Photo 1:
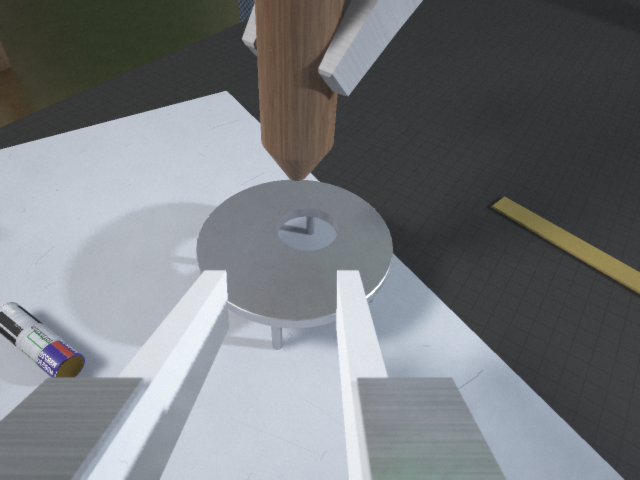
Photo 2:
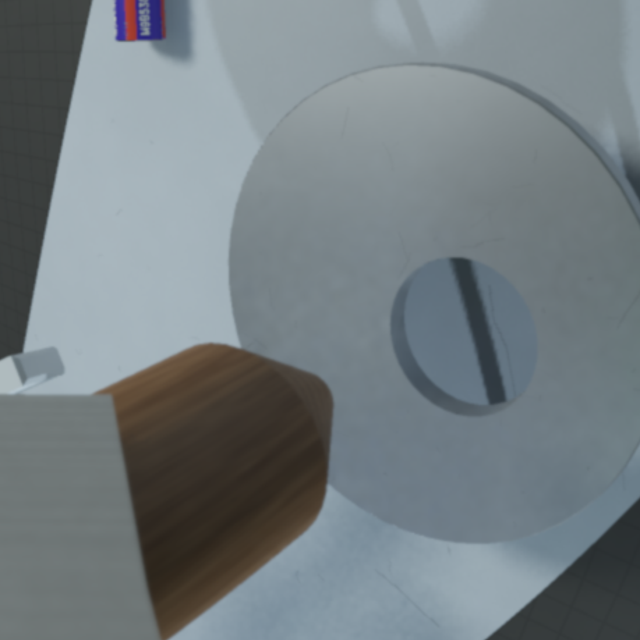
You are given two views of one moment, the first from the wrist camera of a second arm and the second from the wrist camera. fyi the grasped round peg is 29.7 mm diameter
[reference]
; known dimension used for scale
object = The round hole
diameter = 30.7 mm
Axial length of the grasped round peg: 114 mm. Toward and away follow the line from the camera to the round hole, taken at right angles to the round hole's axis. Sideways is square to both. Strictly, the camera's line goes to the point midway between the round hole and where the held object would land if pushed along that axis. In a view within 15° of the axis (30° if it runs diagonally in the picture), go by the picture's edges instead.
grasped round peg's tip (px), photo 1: (297, 175)
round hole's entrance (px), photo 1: (307, 228)
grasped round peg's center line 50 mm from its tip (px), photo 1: (298, 62)
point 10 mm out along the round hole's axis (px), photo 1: (307, 213)
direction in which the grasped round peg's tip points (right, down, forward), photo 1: [-0.05, 0.72, 0.69]
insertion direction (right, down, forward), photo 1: [-0.03, 0.70, 0.71]
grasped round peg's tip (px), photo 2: (310, 397)
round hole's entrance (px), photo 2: (460, 339)
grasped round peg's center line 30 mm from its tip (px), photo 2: (172, 486)
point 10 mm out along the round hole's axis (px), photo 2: (437, 357)
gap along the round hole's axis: 37.8 mm
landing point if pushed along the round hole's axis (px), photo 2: (425, 323)
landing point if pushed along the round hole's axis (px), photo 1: (297, 236)
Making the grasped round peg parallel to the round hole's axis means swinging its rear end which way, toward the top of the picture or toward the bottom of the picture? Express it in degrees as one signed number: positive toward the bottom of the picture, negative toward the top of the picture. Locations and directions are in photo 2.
-1
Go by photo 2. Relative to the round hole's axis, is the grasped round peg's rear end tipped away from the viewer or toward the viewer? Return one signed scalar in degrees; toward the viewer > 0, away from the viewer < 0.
1
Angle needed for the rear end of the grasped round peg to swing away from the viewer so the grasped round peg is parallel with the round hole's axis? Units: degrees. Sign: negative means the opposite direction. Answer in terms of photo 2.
1
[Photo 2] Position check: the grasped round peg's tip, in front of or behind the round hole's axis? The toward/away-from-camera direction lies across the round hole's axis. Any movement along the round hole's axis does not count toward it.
behind
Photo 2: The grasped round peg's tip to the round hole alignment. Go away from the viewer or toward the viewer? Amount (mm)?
toward, 4.5 mm
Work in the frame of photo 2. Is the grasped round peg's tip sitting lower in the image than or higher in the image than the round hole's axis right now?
higher
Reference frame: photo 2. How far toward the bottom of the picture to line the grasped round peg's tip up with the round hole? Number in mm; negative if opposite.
6.3
